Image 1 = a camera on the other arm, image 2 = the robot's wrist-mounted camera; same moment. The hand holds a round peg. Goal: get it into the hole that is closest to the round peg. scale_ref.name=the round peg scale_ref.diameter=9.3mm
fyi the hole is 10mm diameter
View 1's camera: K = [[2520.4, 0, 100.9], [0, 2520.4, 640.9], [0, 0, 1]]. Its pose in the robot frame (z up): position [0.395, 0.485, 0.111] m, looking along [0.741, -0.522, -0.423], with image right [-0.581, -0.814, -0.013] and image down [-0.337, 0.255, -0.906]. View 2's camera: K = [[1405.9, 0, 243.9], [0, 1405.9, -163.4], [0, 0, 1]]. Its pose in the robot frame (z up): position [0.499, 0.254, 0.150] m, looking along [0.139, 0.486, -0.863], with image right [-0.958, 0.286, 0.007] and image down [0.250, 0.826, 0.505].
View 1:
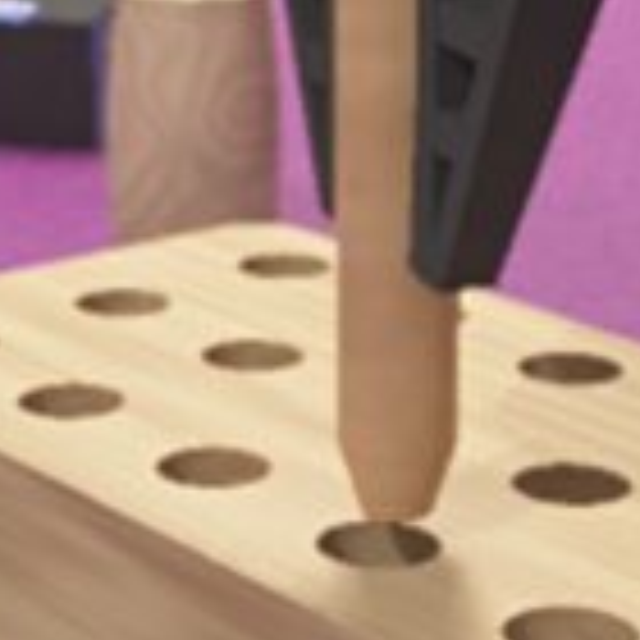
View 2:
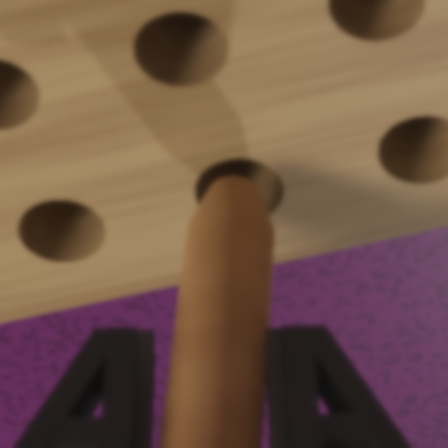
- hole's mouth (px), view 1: [378, 544]
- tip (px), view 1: [397, 510]
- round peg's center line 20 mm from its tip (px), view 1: [398, 257]
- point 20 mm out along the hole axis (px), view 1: [387, 297]
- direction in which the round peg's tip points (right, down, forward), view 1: [0.04, 0.93, 0.36]
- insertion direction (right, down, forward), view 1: [0.01, 0.91, 0.42]
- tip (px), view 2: [234, 195]
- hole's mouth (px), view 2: [239, 191]
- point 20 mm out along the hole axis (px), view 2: [239, 337]
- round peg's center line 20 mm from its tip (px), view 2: [220, 345]
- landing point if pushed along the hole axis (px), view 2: [234, 180]
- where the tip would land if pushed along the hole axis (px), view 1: [396, 538]
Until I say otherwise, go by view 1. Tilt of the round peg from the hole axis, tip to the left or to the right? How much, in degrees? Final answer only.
2 deg right
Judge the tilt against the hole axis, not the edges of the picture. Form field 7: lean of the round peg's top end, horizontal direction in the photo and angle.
Left, 2°
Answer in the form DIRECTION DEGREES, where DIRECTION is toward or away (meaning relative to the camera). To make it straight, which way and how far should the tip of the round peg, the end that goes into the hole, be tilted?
away 4
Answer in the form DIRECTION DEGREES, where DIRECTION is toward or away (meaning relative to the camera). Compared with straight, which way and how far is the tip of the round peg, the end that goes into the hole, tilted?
toward 4
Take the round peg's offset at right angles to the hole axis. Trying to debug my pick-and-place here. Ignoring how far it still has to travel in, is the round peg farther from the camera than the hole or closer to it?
Farther
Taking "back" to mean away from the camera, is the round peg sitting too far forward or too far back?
too far back
